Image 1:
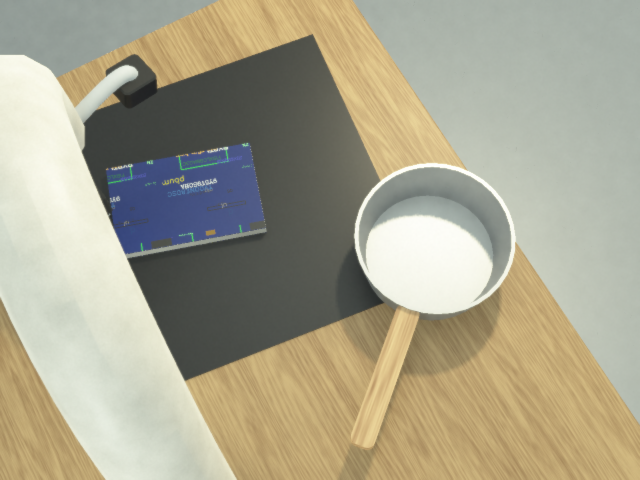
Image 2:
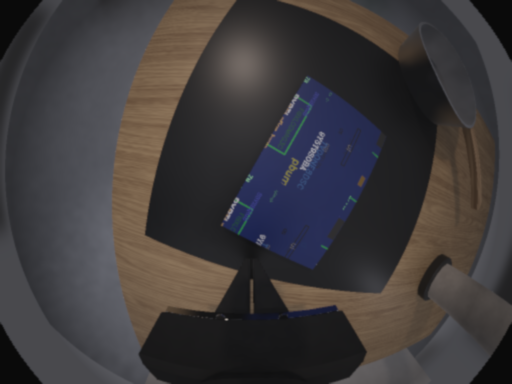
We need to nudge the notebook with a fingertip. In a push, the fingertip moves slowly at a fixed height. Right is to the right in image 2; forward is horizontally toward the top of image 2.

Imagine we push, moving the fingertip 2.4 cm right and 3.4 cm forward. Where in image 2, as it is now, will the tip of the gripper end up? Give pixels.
(278, 229)

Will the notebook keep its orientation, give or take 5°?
Yes

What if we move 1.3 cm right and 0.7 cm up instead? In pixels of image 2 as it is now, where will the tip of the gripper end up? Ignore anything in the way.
(266, 266)

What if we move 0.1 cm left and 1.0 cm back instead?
(250, 272)

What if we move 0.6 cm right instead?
(257, 263)

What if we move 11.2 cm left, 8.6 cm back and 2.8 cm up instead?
(154, 328)

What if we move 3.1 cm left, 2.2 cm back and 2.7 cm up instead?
(215, 299)

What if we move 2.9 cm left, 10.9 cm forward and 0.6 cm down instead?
(216, 142)
